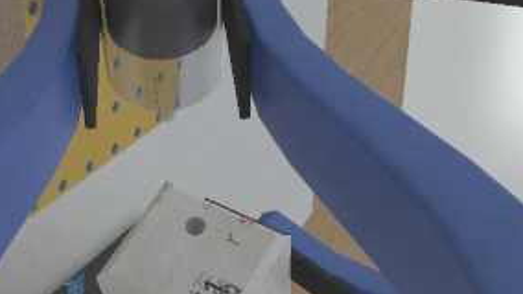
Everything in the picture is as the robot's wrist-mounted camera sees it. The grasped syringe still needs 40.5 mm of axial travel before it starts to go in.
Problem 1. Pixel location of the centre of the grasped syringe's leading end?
(167, 115)

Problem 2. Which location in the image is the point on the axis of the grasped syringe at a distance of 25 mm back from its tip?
(161, 18)

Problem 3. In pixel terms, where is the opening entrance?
(195, 226)

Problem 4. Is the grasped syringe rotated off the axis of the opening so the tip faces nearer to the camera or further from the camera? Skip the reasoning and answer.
Nearer

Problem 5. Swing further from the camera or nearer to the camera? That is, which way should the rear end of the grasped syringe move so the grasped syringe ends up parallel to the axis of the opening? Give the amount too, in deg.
Nearer, 2°

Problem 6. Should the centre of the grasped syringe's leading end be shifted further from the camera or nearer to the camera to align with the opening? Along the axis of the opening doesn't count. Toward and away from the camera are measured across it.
Nearer

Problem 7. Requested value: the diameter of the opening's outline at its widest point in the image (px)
21 px

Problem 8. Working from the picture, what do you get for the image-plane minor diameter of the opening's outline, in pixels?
18 px

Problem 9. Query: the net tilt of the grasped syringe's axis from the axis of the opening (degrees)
5°
